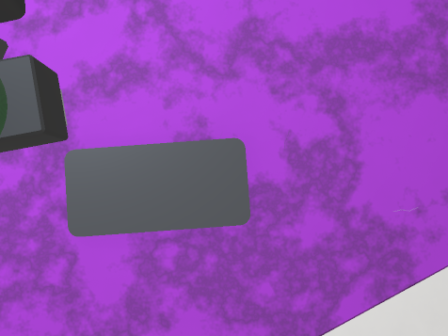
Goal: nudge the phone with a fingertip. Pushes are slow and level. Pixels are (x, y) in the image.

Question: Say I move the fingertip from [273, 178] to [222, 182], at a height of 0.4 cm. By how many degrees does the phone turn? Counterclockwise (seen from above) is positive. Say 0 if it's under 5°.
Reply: 0
